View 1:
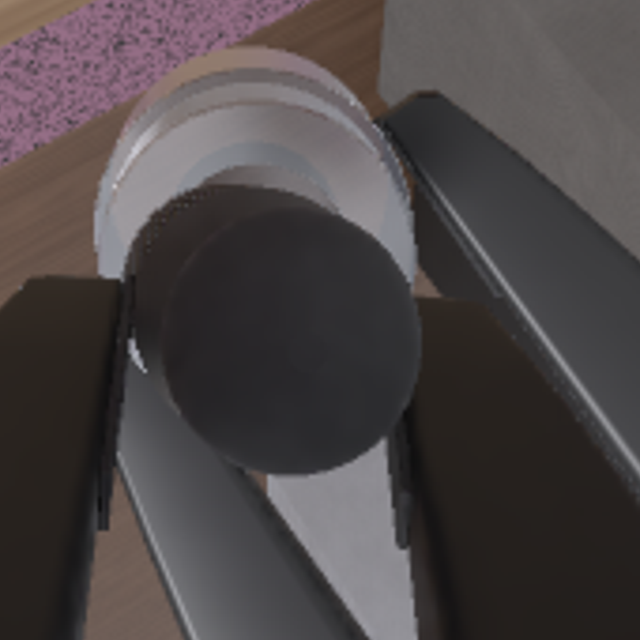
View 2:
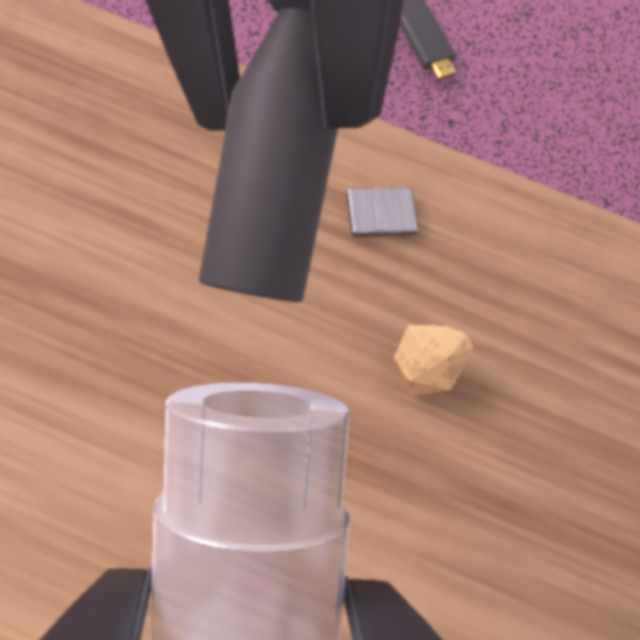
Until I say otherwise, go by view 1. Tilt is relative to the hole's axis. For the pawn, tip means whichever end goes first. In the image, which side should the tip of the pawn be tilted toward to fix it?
Right

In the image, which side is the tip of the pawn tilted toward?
Left

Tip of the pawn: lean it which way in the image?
Right

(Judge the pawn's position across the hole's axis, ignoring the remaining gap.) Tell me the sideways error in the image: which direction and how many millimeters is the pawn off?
Left, 3.1 mm

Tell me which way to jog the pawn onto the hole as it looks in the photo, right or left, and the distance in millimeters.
Right, 3.1 millimeters

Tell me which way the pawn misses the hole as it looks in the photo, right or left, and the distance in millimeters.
Left, 3.1 millimeters

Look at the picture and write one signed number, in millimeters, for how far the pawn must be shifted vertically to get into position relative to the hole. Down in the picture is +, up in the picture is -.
+0.9 mm

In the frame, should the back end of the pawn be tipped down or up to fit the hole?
down
